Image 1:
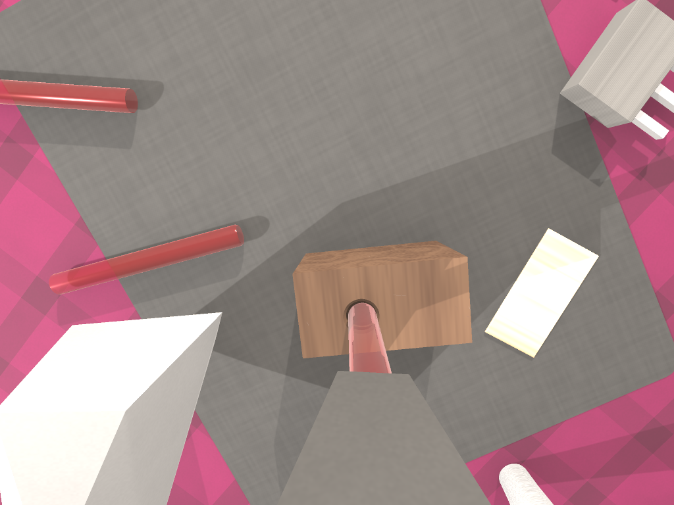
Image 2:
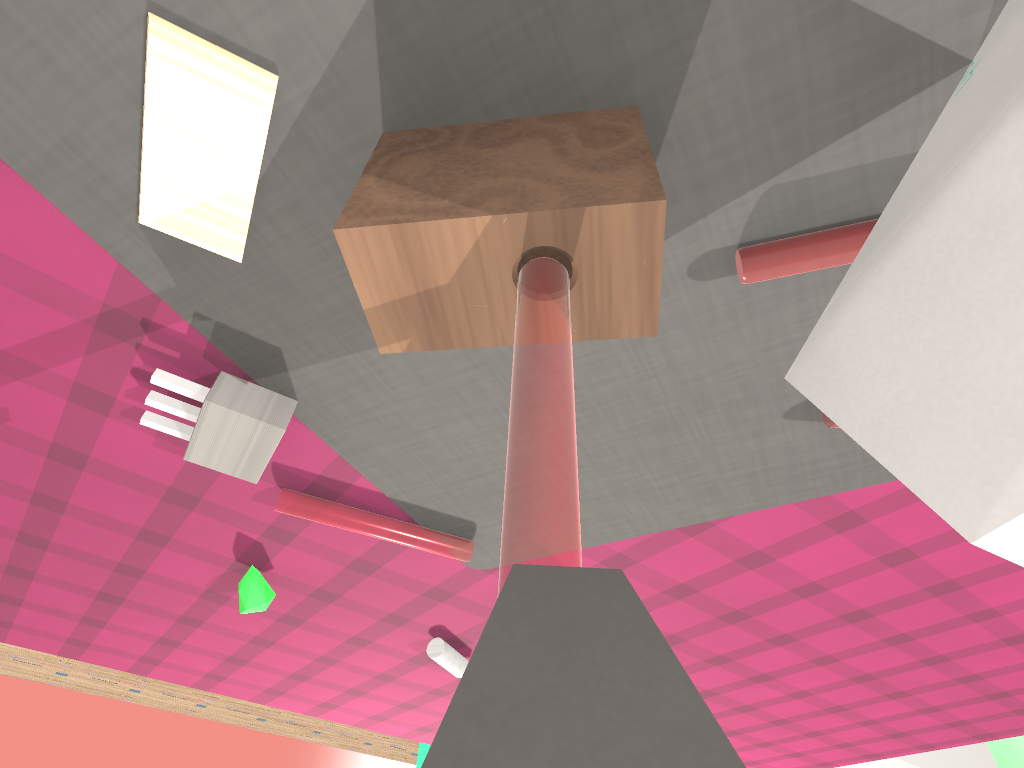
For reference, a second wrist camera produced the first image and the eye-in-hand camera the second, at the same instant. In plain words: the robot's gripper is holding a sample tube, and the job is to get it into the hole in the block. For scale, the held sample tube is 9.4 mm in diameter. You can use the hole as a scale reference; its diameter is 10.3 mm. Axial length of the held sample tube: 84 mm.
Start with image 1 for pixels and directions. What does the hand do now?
It's lined up and straight, so push it straight in.
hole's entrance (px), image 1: [361, 316]
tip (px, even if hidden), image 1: [362, 315]
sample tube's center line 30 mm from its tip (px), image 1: [367, 352]
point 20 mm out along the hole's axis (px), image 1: [364, 339]
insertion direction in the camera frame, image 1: [0.01, -0.14, 0.99]
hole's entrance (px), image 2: [544, 274]
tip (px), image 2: [543, 276]
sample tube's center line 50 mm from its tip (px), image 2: [541, 511]
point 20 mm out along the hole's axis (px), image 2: [544, 346]
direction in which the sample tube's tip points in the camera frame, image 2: [0.04, -0.70, 0.71]
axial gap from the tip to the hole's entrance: 0.2 mm
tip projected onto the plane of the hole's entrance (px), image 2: [543, 276]
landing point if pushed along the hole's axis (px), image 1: [362, 315]
